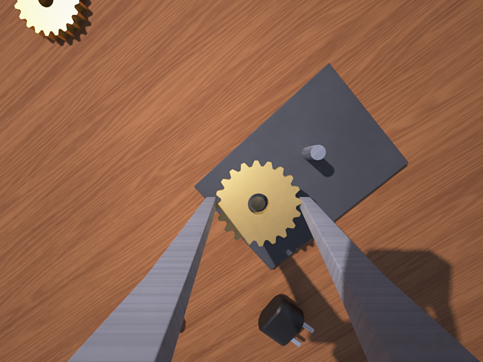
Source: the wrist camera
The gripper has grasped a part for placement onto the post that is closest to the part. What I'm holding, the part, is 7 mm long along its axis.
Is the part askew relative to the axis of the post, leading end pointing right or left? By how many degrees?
left, 2°
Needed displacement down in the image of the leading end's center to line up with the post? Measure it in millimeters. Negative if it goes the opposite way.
4
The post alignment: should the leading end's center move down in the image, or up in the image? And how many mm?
down, 4 mm
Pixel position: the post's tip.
(258, 203)
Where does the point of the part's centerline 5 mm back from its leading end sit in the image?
(258, 203)
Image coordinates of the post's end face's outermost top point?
(258, 196)
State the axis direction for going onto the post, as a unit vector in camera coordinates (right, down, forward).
[0.04, -0.13, 0.99]
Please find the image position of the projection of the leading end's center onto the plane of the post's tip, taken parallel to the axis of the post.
(257, 197)
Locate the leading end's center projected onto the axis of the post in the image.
(258, 208)
